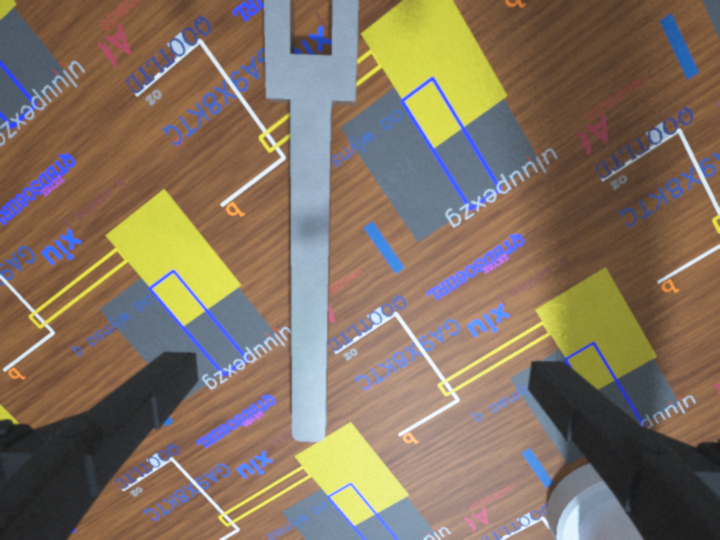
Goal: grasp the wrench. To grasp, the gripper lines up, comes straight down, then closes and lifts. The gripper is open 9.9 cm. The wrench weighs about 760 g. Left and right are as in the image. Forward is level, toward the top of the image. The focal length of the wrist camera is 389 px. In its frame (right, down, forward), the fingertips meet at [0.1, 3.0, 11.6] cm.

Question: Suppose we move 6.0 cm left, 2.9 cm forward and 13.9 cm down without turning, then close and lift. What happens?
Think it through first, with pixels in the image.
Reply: Open fingertips: [191, 219] and [347, 222]
Their height above the table: 0.4 cm
Way in: clear.
The fingers overlap it by 0.9 cm from their tips.
Width at the pads: 2.3 cm
Once gripped, the pads press on it head-on.
Weight: about 760 g
Center of mass: [311, 225], 0.3 cm horizontally from the middle of where it's gripped
The pads can hold that.
Answer: It's held firmly, and lifts cleanly.

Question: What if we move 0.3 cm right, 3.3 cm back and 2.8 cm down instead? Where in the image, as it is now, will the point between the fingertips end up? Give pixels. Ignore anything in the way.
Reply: [369, 412]

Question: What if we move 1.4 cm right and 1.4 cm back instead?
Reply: [408, 411]

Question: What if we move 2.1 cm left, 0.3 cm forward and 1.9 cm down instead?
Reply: [301, 334]

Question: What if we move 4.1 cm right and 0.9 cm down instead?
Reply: [489, 357]
